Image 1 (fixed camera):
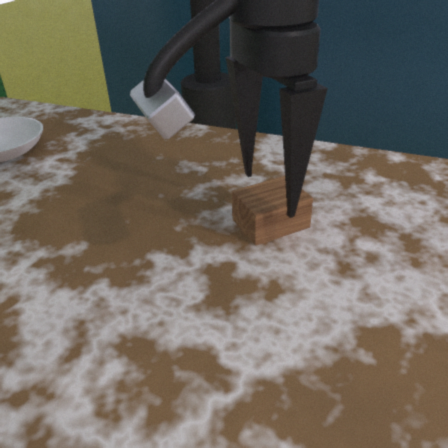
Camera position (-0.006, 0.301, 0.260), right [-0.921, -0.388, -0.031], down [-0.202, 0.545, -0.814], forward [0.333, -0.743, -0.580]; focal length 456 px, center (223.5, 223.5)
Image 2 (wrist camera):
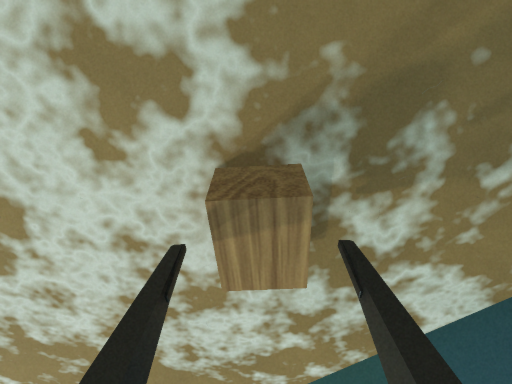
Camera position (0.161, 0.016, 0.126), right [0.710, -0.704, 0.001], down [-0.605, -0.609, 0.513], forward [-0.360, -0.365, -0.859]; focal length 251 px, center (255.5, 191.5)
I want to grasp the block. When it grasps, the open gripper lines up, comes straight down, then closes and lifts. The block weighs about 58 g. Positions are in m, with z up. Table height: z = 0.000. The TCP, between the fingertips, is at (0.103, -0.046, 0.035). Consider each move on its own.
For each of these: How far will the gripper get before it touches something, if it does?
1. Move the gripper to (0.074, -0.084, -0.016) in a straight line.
About 0.049 m
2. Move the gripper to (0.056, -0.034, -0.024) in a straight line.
About 0.024 m
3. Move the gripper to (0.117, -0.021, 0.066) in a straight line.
All the way
